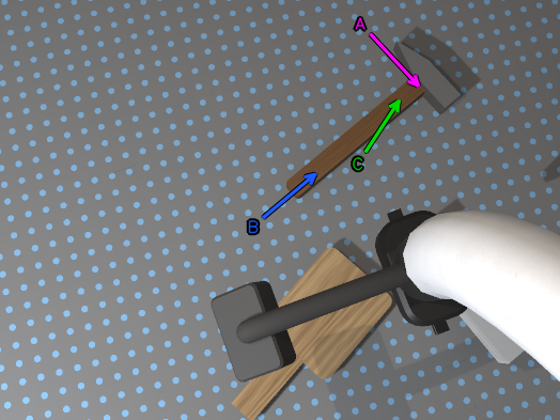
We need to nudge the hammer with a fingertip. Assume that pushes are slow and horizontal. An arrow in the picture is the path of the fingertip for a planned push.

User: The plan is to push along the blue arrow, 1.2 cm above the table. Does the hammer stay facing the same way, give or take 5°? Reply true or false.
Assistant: true
